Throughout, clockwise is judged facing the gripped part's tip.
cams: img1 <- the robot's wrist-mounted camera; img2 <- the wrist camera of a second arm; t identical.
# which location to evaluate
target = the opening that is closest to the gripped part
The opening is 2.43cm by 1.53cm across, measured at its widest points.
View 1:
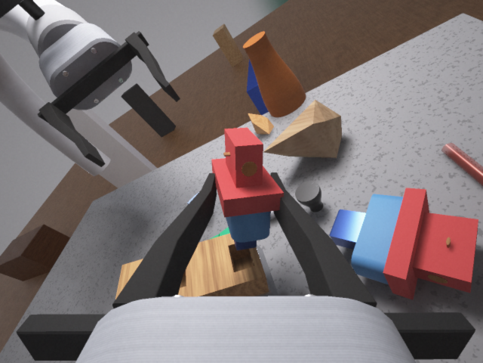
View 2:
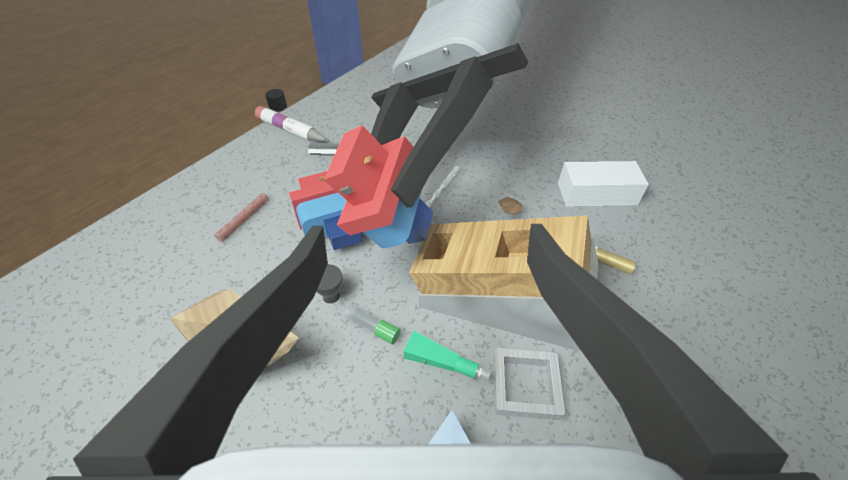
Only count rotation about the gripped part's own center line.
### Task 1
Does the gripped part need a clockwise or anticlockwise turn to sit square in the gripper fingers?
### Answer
Anticlockwise
